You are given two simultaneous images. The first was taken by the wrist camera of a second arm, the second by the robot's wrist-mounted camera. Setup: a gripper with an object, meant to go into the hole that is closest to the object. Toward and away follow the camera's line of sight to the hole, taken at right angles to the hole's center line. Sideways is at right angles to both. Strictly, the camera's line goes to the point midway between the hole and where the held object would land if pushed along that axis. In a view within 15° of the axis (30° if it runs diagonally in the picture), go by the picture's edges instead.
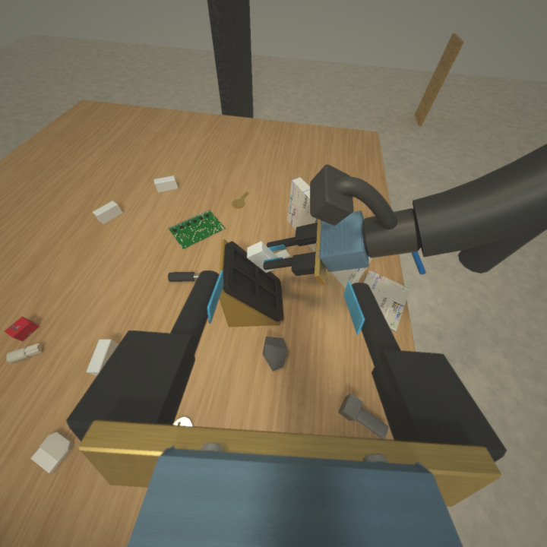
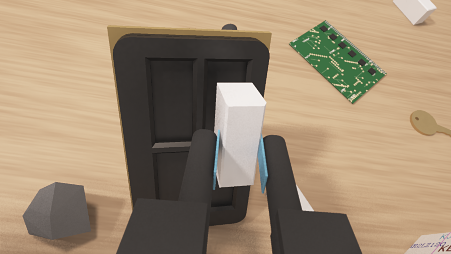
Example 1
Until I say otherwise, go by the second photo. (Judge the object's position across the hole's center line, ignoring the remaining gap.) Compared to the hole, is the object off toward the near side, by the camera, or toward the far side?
Toward the far side, 2 mm.

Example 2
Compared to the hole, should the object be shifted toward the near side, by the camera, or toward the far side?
Toward the near side, 2 mm.

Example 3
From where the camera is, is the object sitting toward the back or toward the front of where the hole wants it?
back

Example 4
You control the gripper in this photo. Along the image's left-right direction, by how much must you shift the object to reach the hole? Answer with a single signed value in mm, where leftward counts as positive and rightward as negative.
-1 mm

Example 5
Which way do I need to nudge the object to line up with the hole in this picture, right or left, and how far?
Right, 1 mm

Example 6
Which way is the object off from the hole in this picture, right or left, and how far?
Left, 1 mm
